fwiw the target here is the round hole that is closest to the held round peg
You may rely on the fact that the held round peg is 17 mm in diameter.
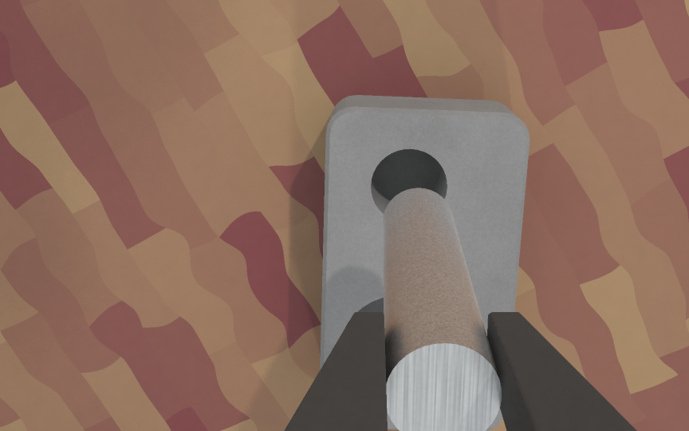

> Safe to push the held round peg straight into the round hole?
Yes. It's lined up and straight, so push it straight in.
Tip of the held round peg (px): (417, 221)
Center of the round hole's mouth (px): (409, 186)
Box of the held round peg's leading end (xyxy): [383, 188, 452, 254]
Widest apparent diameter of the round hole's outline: 76 px
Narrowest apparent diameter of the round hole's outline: 74 px

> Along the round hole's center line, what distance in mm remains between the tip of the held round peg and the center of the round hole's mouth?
Unclear from nearly end-on: probably 27 to 50 mm. A look from the side would settle it.
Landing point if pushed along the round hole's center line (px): (411, 190)
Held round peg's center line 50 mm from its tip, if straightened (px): (432, 298)
